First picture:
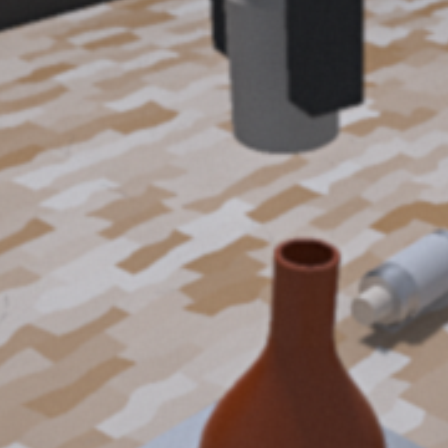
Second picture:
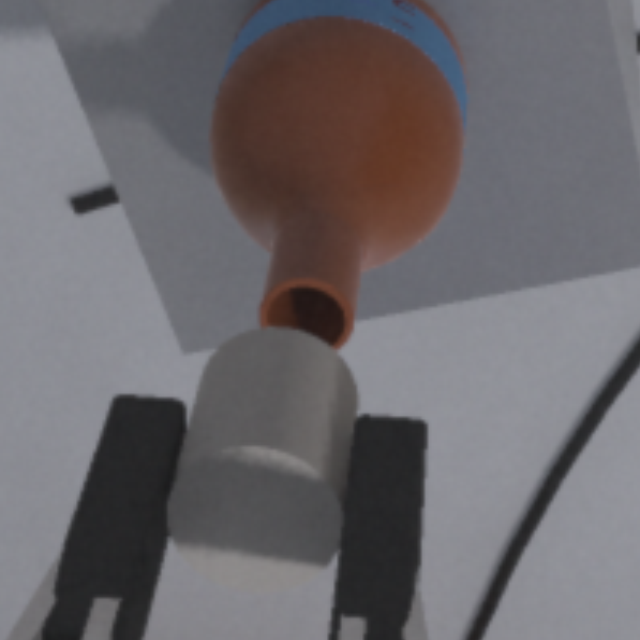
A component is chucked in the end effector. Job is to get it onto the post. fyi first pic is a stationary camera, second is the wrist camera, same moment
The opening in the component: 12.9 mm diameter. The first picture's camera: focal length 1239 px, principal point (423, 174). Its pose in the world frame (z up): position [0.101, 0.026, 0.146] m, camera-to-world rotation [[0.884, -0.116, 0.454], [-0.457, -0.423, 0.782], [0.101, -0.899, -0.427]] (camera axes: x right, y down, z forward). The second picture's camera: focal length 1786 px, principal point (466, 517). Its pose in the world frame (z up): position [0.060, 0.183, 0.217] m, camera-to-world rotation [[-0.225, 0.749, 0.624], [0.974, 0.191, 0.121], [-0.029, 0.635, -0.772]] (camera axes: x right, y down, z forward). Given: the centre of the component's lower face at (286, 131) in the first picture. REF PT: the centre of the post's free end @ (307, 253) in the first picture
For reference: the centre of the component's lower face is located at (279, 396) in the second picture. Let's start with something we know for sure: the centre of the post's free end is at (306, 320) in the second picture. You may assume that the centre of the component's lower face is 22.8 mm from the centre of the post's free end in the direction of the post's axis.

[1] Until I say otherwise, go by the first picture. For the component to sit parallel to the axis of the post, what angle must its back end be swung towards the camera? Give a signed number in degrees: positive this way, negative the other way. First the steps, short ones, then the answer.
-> If it were straight, the component would be seen about 66° from end-on
It's seen about 64° from end-on
Its back end leans 66 - 64 = 2° towards the camera, so its leading end points away from the camera
=> -2

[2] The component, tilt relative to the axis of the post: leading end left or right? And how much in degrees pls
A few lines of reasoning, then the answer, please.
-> Leading end at (286, 131)
20 mm back along its center line: (282, 5)
If it were straight, that would be at (294, 4)
The difference has a component of 11.4 px left
At about 7.01 px/mm, that's 11.4 / 7.01 = 1.6 mm
Its back end leans asin(1.6 / 20) = 5° that way, so its leading end points right
=> right, 5°

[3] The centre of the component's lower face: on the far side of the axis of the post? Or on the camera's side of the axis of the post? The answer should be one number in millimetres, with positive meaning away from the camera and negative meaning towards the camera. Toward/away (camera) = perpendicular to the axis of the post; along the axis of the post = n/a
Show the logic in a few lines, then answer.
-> The first picture: leading end at (286, 131), post at (307, 253)
The second picture: leading end at (279, 396), post at (306, 320)
Let g be the gap along the axis, d the offset away from the first picture's camera, and s the offset to the right in the first picture
s ≈ -4.4 mm
In the first picture it looks 18.1 mm out along the axis: 0.87 g + 0.49 d + 0.01 s = 18.1
In the second picture it looks -1.3 mm across the axis (right is positive): 0.91 d - 0.42 s = -1.3
Solving: g = 22.8 mm, d = -3.5 mm
=> -3.5
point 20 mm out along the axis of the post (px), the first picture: (315, 140)
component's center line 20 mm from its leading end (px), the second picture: (258, 506)
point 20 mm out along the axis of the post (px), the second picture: (287, 425)
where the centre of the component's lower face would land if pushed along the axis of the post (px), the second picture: (301, 276)
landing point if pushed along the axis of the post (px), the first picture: (278, 262)

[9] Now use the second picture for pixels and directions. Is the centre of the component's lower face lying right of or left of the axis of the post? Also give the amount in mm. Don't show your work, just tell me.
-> left, 1.4 mm
